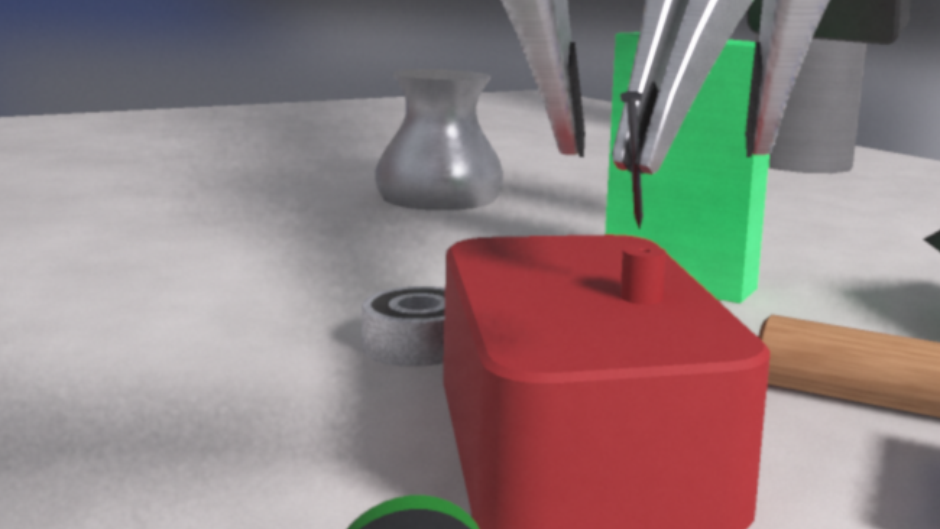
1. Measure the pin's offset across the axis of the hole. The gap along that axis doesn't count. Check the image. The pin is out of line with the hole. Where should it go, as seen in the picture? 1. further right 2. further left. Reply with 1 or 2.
1
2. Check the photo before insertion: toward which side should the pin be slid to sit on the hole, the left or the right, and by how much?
The right, 1 mm
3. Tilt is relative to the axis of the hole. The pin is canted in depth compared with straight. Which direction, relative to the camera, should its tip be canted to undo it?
Toward the camera
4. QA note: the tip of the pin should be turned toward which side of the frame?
Left
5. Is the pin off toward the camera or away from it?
away
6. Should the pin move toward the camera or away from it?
toward
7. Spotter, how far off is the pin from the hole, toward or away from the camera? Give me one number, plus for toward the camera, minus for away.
-2 mm
